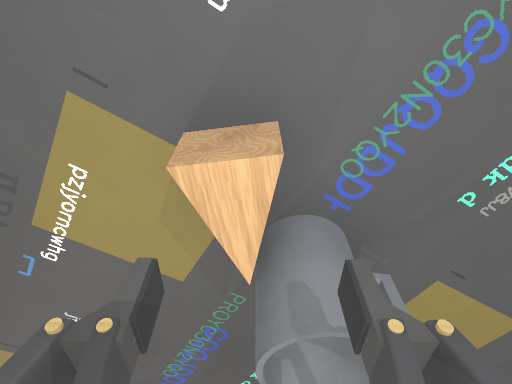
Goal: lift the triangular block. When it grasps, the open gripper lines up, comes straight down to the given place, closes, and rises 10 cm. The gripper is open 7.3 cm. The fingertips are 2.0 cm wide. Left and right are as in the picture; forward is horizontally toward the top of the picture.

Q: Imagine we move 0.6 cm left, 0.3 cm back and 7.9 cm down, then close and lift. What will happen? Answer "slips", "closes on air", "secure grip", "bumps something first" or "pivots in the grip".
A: secure grip

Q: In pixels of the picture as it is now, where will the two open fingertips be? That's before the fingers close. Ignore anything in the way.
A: (184, 180) and (300, 181)

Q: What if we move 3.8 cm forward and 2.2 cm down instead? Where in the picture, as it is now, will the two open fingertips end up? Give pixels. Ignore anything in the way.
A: (159, 165) and (342, 167)

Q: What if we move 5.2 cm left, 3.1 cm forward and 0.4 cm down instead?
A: (6, 209) and (209, 210)

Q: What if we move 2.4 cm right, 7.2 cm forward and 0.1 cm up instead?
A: (203, 96) and (469, 100)

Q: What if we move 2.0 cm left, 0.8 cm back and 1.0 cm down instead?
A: (125, 270) and (288, 271)

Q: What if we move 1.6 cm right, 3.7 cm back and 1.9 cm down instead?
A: (213, 294) and (352, 295)

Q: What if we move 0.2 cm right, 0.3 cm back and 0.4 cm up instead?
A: (166, 288) and (347, 289)

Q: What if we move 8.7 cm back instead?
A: (187, 381) and (317, 381)

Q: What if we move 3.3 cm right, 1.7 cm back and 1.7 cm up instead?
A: (243, 338) and (429, 338)
